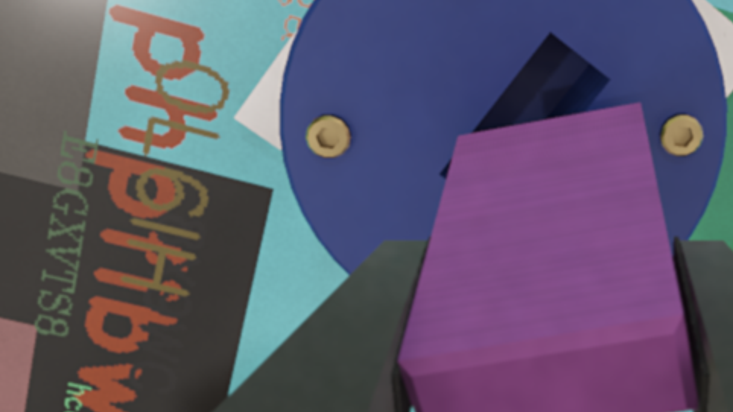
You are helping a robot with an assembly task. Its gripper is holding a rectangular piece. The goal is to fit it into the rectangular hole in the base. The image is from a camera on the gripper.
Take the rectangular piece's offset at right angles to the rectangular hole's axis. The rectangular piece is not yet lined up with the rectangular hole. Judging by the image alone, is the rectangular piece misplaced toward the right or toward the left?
Toward the right
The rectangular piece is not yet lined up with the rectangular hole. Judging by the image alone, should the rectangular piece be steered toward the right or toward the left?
Toward the left
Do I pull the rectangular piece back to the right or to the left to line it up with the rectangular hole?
left
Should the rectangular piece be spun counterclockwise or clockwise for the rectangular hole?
Counterclockwise
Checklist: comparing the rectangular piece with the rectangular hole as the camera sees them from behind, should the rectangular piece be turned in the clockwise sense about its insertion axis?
No
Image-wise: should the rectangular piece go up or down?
Up
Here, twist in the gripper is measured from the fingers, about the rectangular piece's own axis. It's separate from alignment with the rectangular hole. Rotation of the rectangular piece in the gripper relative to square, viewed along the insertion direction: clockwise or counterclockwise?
Counterclockwise
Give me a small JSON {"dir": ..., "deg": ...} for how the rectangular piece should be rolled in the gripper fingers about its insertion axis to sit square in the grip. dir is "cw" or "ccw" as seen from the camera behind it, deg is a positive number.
{"dir": "cw", "deg": 11}
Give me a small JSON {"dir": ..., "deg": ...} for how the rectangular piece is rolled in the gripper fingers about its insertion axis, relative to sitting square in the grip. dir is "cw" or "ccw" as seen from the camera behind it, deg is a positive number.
{"dir": "ccw", "deg": 11}
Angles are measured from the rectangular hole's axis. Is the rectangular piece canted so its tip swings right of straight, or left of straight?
Right
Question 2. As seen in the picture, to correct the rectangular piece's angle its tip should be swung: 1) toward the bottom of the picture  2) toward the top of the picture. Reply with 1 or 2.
1
